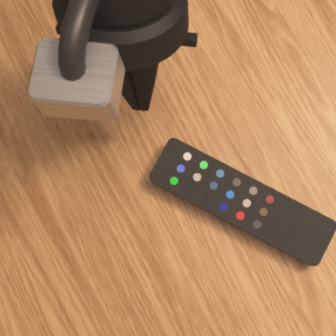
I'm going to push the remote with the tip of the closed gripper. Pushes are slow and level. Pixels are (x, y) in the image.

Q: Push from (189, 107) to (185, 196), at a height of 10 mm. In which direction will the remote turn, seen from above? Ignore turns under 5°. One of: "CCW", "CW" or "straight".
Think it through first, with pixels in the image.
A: In the image, it goes mostly down.
The center of mass is at (242, 201).
The push's line passes left of the center of mass.
Pushing down, left of the center of mass, turns it counterclockwise.
Answer: CCW
